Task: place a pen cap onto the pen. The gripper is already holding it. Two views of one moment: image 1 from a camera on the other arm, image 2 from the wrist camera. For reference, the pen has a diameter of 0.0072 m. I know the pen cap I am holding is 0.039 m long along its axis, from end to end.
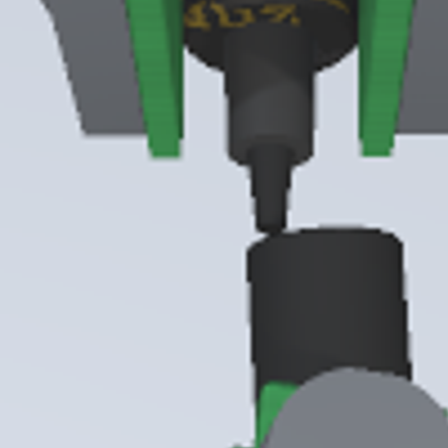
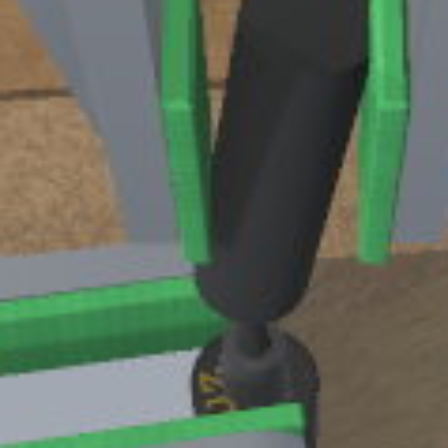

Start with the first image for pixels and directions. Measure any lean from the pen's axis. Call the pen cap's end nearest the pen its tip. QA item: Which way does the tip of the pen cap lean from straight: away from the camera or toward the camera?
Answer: The tip leans 8.8° toward the camera.

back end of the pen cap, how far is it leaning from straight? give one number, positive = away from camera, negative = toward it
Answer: +8.8°

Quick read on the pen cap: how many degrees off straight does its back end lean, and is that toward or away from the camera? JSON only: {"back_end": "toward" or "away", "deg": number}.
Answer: {"back_end": "away", "deg": 8.8}

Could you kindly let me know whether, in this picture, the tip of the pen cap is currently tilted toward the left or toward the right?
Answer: The tip is tilted toward the left.

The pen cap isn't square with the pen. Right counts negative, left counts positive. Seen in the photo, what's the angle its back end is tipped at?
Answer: -2.9°

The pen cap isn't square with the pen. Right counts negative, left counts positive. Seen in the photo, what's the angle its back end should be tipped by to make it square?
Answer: 2.9°

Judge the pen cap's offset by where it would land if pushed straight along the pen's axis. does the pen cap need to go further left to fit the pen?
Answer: yes
